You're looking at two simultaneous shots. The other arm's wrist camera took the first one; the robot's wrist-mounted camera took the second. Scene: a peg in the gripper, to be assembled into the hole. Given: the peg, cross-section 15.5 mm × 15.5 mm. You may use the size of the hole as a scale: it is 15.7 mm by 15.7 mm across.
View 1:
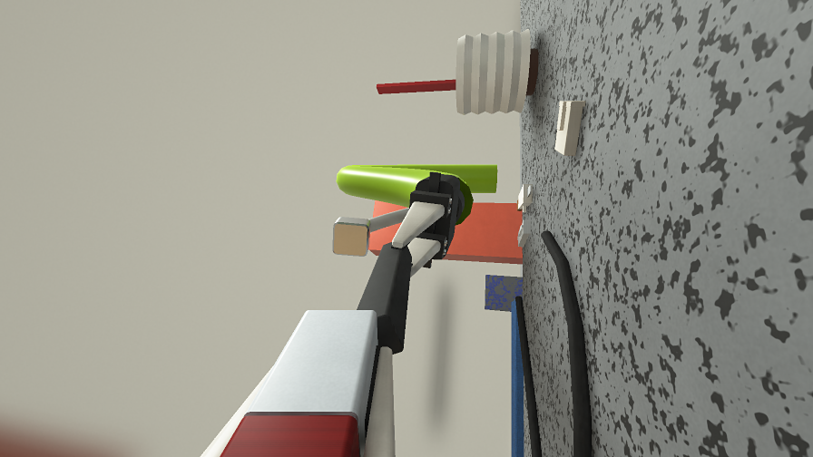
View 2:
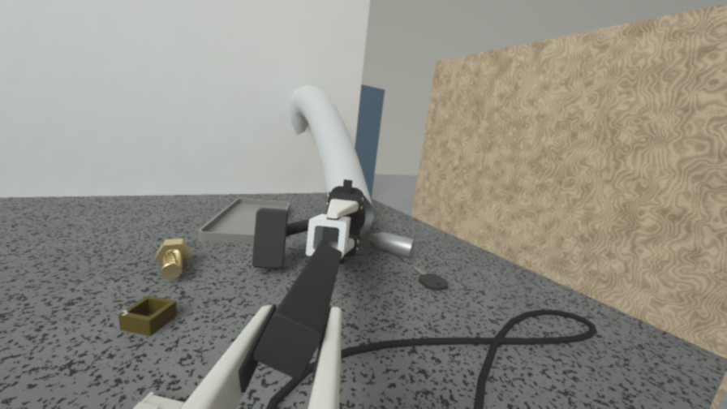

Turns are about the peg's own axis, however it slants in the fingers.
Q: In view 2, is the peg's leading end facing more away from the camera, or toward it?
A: away

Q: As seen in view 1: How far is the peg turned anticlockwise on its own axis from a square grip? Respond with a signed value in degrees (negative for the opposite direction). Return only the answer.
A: +26

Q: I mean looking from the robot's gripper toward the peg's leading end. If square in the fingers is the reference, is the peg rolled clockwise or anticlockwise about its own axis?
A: clockwise

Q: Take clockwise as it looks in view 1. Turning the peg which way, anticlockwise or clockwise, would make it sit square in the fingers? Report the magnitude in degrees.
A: clockwise, 26 degrees

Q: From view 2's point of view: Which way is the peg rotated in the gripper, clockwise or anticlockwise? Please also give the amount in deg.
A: clockwise, 26 degrees
